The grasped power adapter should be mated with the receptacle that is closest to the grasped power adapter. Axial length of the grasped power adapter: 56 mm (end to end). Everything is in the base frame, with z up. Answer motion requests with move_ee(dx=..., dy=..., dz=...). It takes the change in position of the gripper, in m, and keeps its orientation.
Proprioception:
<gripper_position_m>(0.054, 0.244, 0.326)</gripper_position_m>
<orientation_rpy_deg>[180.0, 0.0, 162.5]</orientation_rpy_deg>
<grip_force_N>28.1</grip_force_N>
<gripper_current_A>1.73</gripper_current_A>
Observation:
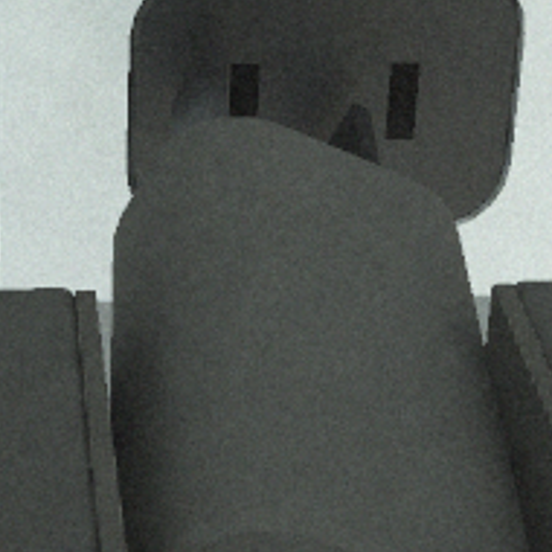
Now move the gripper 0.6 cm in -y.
move_ee(dx=0.000, dy=-0.006, dz=0.000)
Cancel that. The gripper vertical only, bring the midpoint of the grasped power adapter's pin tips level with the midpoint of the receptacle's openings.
move_ee(dx=0.000, dy=0.000, dz=-0.001)
